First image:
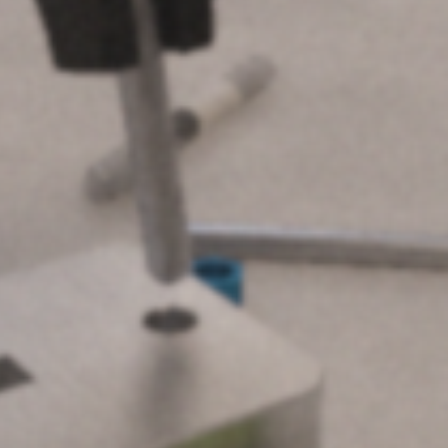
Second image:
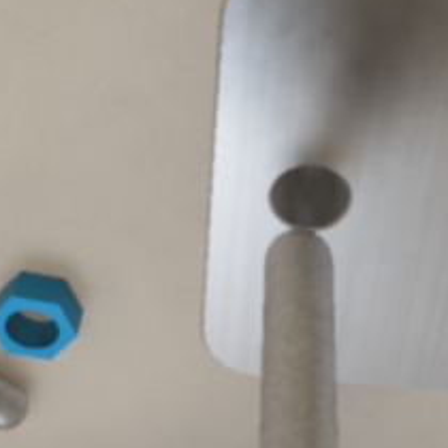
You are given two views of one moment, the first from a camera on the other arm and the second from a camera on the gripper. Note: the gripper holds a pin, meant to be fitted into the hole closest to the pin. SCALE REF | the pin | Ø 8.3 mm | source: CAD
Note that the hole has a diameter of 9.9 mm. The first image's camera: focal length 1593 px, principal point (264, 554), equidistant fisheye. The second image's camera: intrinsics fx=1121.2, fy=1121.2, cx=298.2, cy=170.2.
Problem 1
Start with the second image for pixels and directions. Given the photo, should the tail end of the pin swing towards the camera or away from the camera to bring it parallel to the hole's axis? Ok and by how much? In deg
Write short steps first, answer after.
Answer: Tip at (298, 236)
20 mm back along its center line: (298, 377)
If it were straight, that would be at (296, 353)
The difference has a component of 26.4 px away from the camera
At about 6.61 px/mm, that's 26.4 / 6.61 = 4.0 mm
Its tail end leans asin(4.0 / 20) = 12° that way, so its tip points towards the camera
So: 12° towards
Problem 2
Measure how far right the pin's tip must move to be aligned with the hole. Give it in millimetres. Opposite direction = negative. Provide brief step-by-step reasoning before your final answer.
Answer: Tip at (298, 236), hole at (310, 199)
Gap along the axis ≈ 6.2 mm
Pushed straight in, it lands at (299, 205)
Its miss has a component of 10.8 px left
Scale that way ≈ 7.95 px/mm
Offset = 10.8 / 7.95 = 1.4 mm
So: 1.4
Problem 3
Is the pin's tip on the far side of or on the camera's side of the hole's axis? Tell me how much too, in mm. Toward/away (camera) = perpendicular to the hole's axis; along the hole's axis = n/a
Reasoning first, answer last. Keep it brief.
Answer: The second image: tip at (298, 236), hole at (310, 199)
The first image: tip at (172, 283), hole at (170, 319)
Let g be the gap along the axis, d the offset away from the second image's camera, and s the offset to the right in the second image
s ≈ -1.4 mm
In the second image it looks 4.6 mm out along the axis: 0.6 g + 0.8 d + 0.01 s = 4.6
In the first image it looks 6.3 mm out along the axis: 0.88 g + 0.37 d - 0.29 s = 6.3
Solving: g = 6.2 mm, d = 1.1 mm
So: 1.1 mm to the far side
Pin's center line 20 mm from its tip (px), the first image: (156, 172)
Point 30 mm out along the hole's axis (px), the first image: (169, 160)
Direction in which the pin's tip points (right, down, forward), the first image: [0.12, 0.87, 0.47]
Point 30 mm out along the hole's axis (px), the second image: (309, 372)
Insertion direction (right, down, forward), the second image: [0.01, -0.58, 0.82]
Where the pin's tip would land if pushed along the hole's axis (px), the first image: (172, 315)
